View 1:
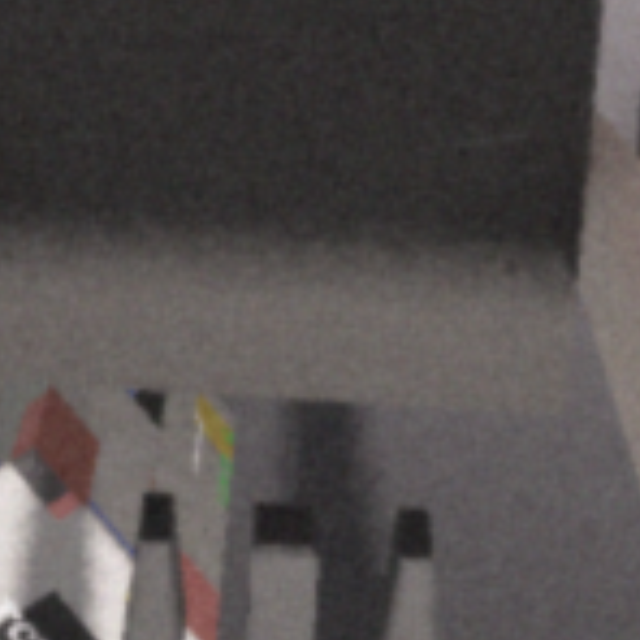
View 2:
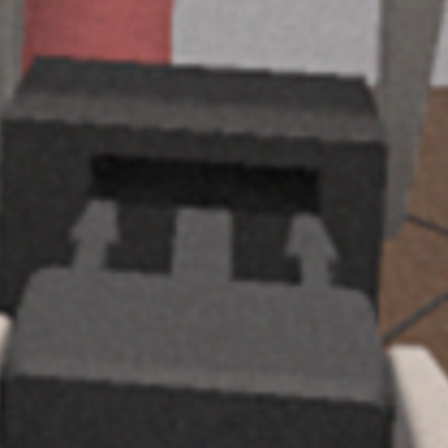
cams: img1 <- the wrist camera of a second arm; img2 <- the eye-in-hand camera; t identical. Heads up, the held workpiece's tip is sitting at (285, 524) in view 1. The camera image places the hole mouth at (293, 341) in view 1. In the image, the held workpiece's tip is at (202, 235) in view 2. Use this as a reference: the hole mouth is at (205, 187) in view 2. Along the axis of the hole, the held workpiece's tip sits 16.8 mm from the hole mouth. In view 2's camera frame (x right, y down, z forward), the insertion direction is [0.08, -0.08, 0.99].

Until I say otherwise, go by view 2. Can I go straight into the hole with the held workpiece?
Yes. It's lined up and straight, so slide it straight in.
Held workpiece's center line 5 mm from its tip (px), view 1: (283, 577)
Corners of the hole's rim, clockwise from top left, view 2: (88, 152), (327, 168), (323, 223), (85, 206)
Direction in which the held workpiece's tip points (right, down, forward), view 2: [0.08, -0.08, 0.99]
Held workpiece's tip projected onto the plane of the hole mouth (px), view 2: (205, 187)
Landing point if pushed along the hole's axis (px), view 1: (293, 341)
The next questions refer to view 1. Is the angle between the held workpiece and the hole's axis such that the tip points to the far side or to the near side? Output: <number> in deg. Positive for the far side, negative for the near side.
0
